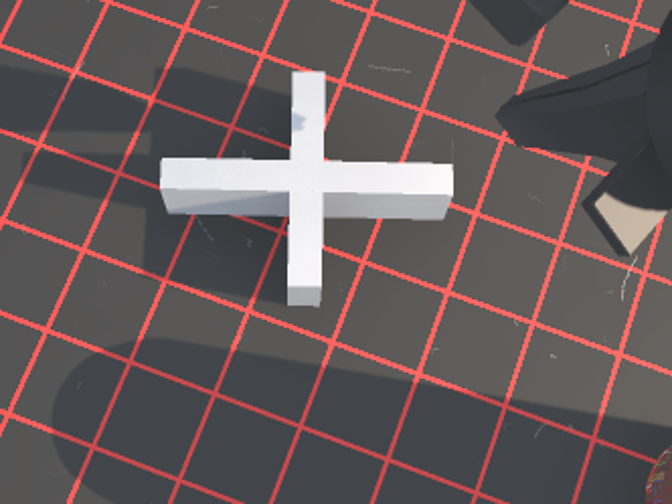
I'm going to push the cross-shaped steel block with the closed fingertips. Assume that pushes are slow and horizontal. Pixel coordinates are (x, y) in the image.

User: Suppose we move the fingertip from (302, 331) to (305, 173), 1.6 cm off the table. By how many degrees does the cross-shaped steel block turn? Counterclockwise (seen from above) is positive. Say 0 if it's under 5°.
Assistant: 0
